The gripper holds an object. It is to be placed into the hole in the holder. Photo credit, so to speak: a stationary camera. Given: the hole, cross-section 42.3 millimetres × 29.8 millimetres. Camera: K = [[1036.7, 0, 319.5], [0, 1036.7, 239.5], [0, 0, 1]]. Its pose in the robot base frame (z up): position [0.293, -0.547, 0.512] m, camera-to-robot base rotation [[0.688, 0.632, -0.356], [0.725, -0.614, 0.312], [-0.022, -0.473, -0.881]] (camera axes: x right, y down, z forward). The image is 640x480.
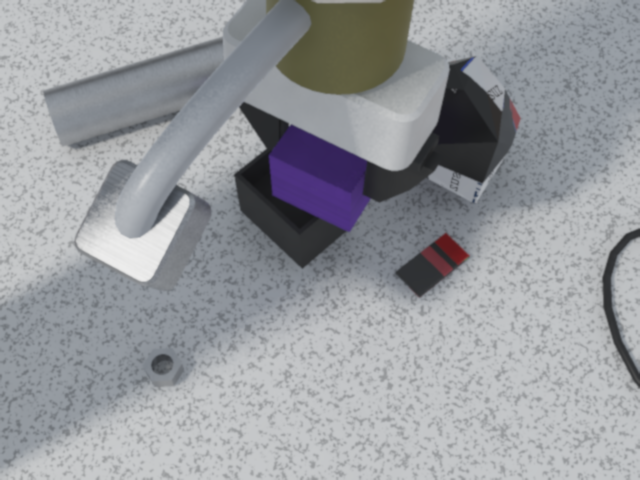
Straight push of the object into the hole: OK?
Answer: Not yet. Turn the object 17° clockwise, as seen from its top. Move the object 16 mm left and 11 mm away from the camera. Then push it straight in.

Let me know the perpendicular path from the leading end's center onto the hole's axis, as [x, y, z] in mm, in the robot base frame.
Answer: [-18.2, -5.1, 0.0]

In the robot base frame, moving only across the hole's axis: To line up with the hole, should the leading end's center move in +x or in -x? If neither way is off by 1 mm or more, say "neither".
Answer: -x

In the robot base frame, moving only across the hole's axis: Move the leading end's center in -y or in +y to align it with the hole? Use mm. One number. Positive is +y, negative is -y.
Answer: -5

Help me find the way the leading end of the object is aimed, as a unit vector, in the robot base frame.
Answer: [0.00, -0.02, -1.00]

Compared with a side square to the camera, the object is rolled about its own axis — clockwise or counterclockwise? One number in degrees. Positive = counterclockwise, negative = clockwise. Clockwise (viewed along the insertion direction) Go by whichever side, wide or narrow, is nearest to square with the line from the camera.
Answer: -30

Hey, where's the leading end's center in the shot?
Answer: [325, 190]

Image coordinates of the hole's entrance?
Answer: [292, 182]

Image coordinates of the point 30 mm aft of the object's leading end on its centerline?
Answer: [325, 155]

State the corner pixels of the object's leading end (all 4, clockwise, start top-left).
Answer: [303, 150], [378, 186], [349, 232], [272, 195]

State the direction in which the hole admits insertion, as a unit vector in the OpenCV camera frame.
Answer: [0.02, 0.47, 0.88]

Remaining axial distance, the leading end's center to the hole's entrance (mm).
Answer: 8 mm

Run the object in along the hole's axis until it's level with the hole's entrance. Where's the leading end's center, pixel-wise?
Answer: [326, 199]

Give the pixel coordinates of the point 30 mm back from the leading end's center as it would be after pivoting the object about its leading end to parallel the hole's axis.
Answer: [324, 156]

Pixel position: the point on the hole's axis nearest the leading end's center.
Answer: [291, 173]
